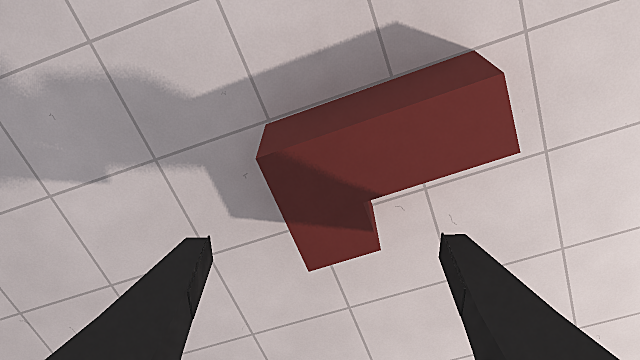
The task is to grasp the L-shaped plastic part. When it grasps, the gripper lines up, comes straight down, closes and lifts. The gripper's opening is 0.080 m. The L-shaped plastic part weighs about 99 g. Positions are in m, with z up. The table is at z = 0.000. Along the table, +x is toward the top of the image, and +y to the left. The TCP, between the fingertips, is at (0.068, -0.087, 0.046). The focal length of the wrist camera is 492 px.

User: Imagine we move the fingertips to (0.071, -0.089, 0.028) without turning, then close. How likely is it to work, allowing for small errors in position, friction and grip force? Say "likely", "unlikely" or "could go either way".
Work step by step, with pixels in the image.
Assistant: Open fingertips: (224, 214) and (434, 211)
Their height above the table: 0.028 m
Way in: clear.
The fingers overlap it by 0.006 m from their tips.
Width at the pads: 0.034 m
Once gripped, the pads press on it about 15° from head-on.
Weight: about 99 g
Center of mass: (371, 154), 0.027 m horizontally from the middle of where it's gripped
The pads can hold that.
Answer: likely

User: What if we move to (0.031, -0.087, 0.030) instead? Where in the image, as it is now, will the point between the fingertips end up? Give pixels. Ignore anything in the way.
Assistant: (324, 299)
